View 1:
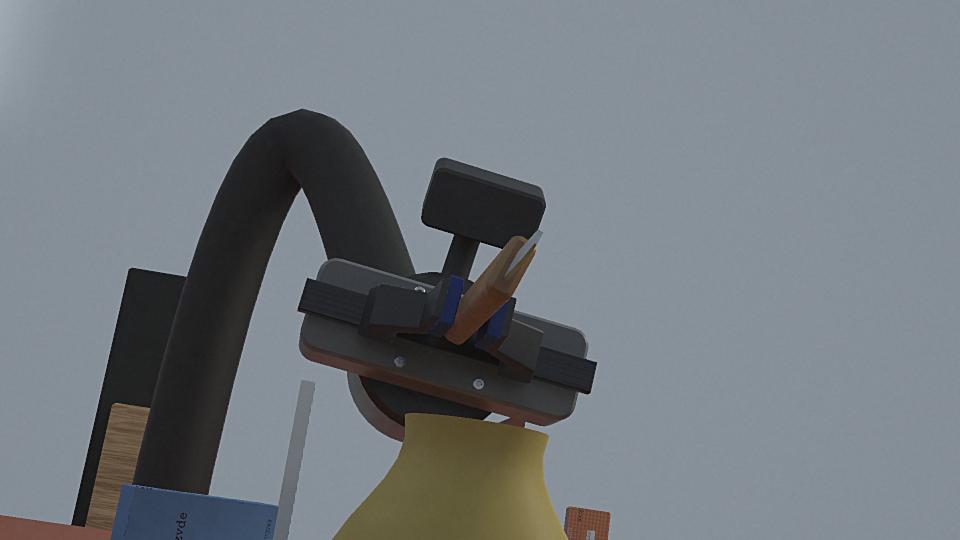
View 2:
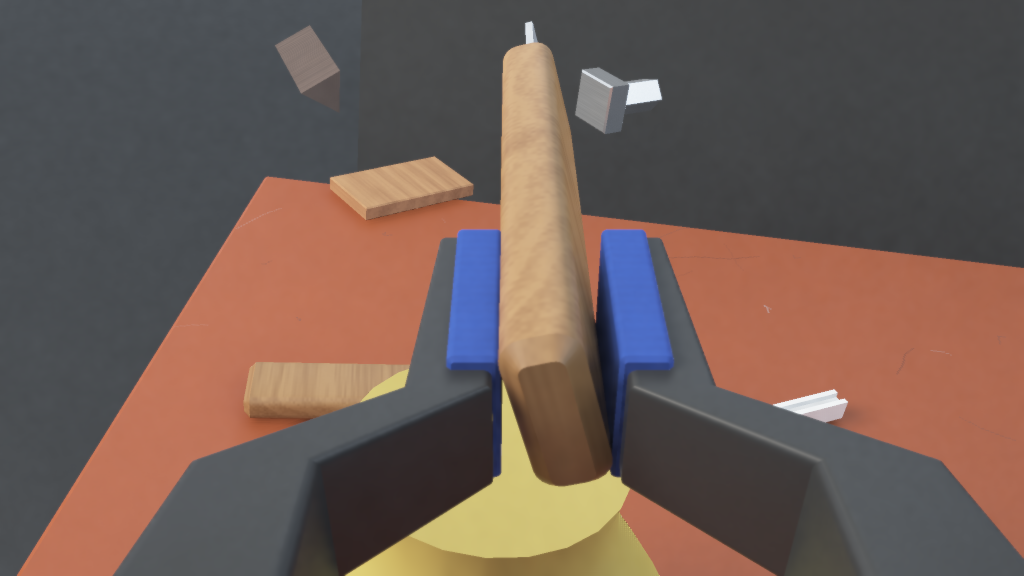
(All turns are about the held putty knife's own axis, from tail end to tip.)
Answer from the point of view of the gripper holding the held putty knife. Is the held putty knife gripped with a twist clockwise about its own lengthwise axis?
No
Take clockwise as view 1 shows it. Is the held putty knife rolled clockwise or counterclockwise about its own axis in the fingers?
Clockwise
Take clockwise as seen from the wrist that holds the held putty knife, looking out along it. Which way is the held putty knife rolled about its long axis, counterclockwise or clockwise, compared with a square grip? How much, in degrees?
14° counterclockwise
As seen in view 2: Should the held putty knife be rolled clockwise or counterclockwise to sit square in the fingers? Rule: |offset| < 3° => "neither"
Clockwise
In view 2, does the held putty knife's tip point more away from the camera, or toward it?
Away
